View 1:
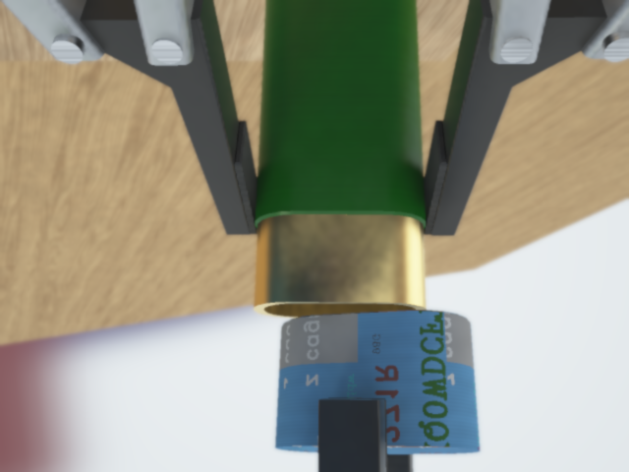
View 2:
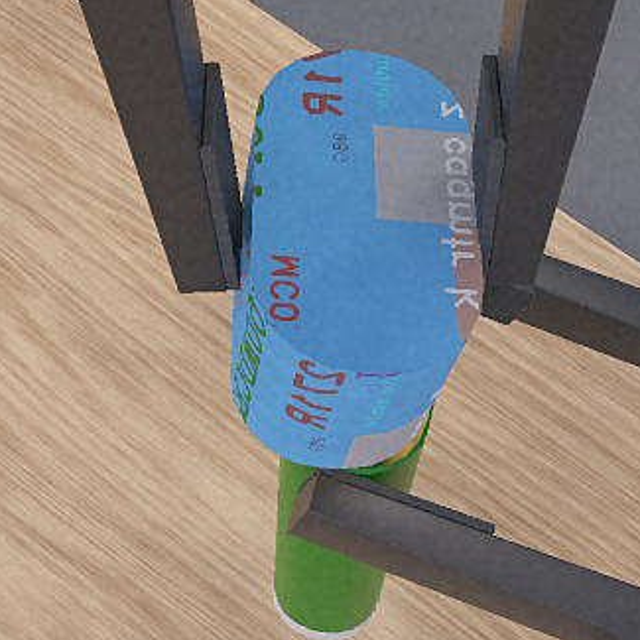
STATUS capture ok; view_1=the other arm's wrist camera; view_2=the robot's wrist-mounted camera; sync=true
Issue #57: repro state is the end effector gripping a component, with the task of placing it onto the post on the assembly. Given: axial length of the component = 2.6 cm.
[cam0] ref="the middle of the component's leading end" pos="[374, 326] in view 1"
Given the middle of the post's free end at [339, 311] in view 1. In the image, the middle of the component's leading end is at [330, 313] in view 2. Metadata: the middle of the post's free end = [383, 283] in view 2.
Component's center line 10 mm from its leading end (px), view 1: [374, 371]
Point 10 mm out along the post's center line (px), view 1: [339, 357]
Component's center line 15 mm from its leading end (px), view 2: [349, 252]
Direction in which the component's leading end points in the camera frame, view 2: [-0.17, 0.50, 0.85]
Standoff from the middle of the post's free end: 2.5 mm
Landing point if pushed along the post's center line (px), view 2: [329, 323]
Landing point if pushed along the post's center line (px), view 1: [374, 315]

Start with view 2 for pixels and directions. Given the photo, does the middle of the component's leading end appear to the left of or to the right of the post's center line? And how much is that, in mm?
6.2 mm left

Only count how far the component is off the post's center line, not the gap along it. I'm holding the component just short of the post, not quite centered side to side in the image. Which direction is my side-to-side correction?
Rightward.

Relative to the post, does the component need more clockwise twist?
Yes.

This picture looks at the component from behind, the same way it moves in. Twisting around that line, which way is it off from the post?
Counterclockwise.

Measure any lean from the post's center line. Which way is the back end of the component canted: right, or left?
It's canted right.

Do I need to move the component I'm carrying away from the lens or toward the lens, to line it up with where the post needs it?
I need to move it away from the lens.

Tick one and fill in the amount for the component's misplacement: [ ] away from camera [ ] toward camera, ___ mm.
Toward camera, 7.2 mm
